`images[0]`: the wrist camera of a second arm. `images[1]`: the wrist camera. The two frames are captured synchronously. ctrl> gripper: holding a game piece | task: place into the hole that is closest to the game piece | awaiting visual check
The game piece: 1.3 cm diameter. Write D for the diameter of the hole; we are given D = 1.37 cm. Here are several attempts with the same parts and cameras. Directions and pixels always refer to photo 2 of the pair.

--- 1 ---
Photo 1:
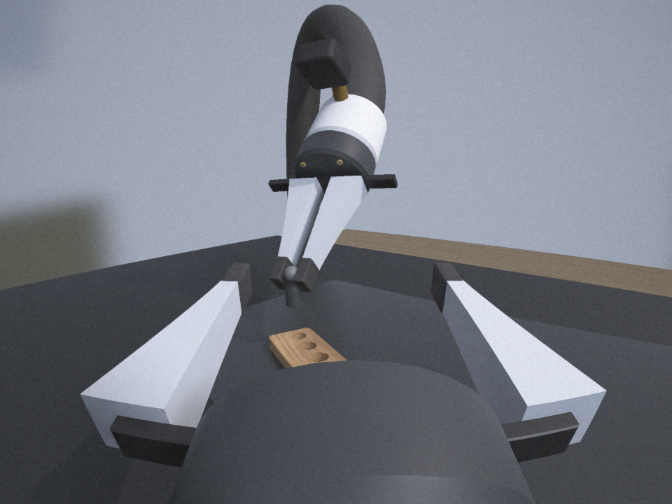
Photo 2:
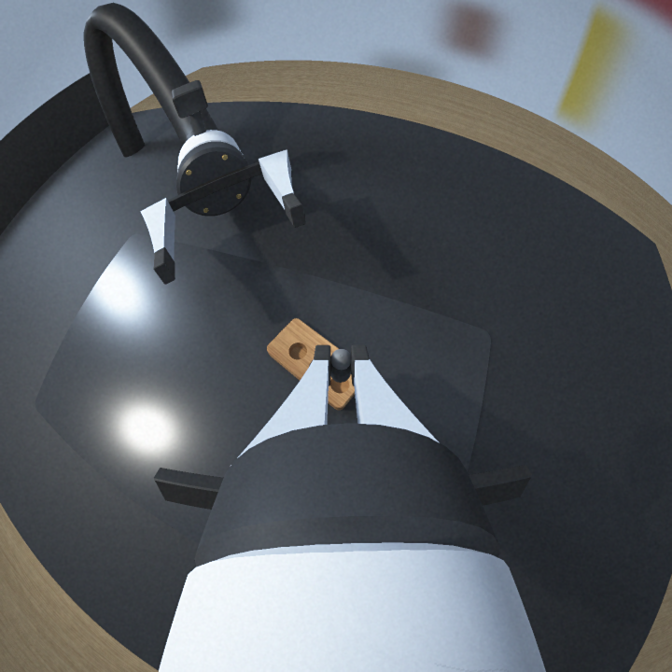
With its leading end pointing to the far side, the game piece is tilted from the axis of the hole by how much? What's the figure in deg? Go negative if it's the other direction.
0
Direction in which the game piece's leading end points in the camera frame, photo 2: [0.00, 0.42, 0.91]

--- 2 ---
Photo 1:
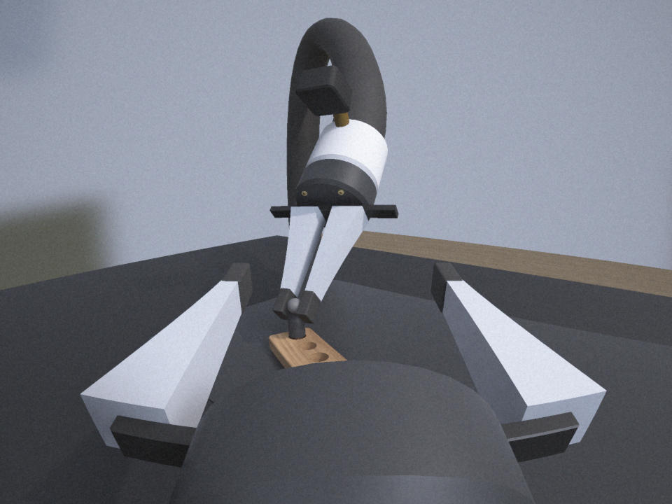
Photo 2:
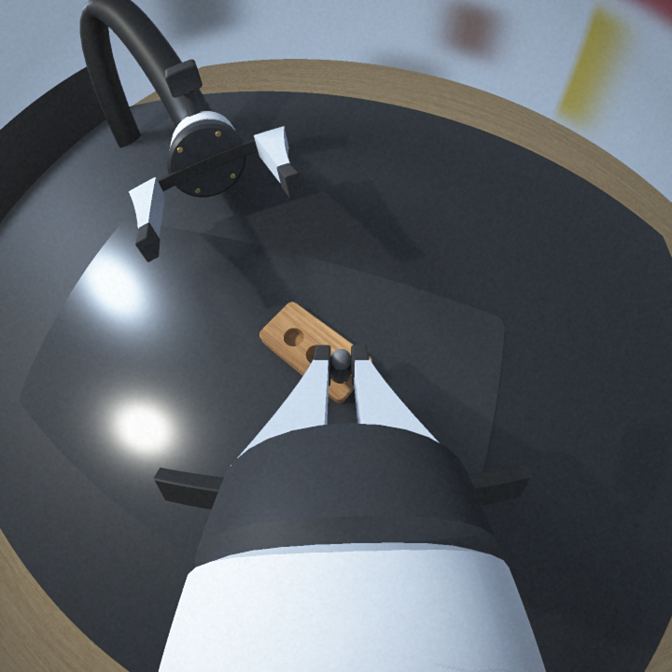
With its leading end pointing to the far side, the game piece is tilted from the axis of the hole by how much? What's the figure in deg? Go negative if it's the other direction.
0
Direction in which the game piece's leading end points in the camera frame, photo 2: [0.00, 0.43, 0.91]

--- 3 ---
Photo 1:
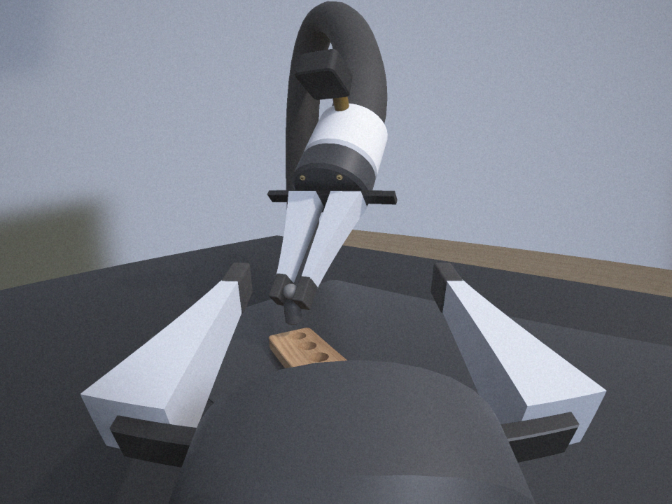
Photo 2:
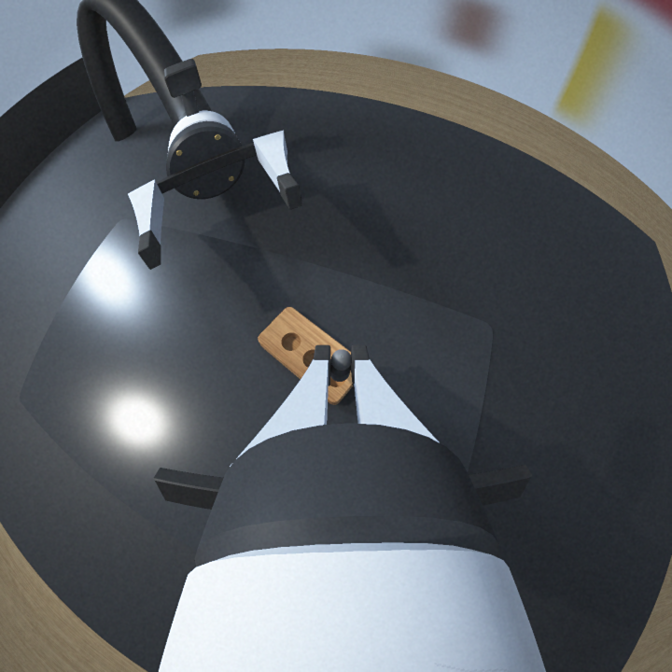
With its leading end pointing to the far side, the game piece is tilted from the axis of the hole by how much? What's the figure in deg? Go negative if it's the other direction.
0
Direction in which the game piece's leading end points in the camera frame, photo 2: [-0.04, 0.39, 0.92]

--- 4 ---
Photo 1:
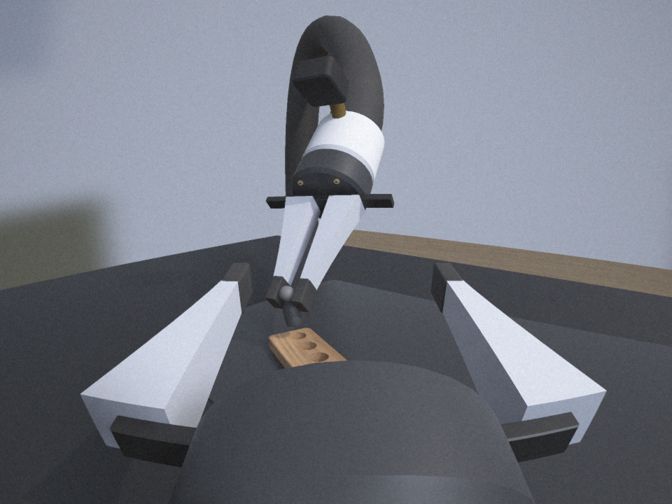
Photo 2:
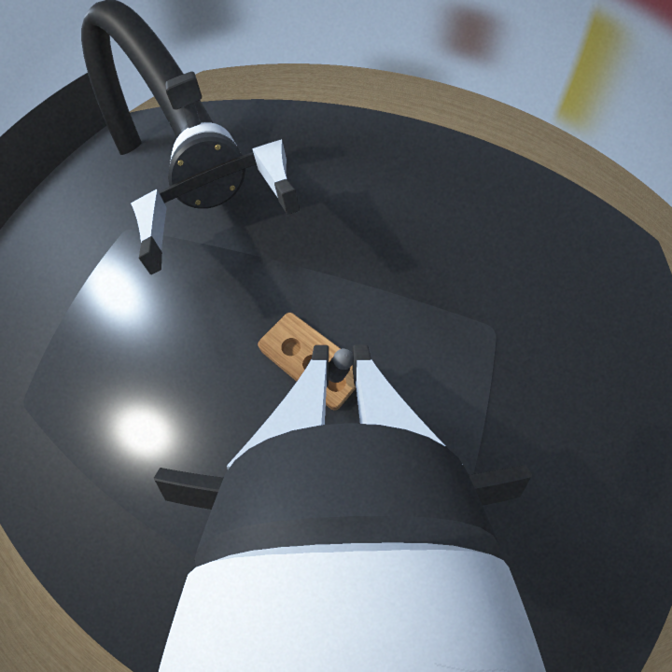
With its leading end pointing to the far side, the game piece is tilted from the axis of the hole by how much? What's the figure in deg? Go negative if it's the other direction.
0
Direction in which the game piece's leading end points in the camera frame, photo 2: [-0.19, 0.43, 0.88]

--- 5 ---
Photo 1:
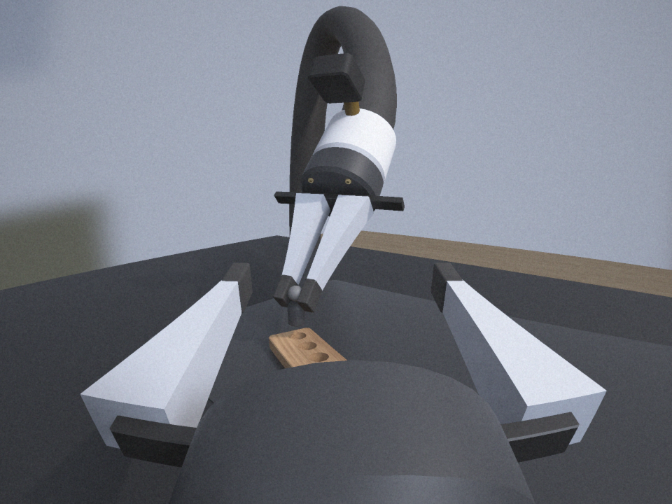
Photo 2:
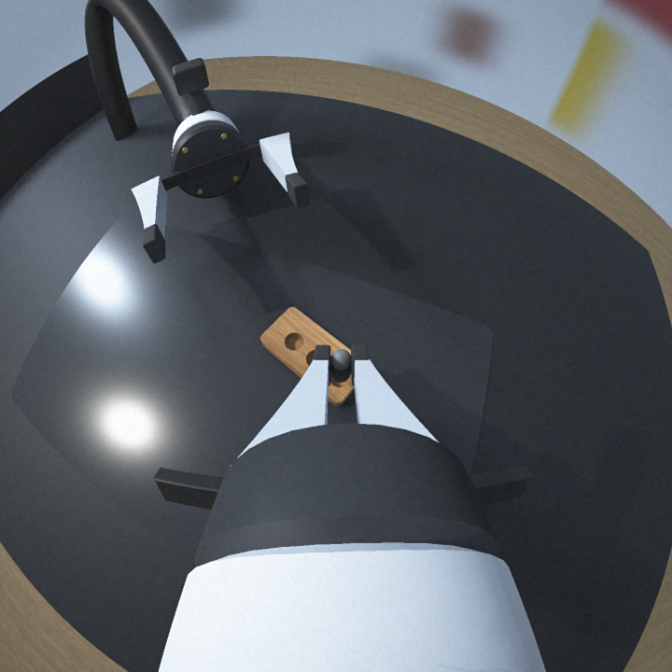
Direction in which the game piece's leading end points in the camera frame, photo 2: [0.00, 0.42, 0.91]
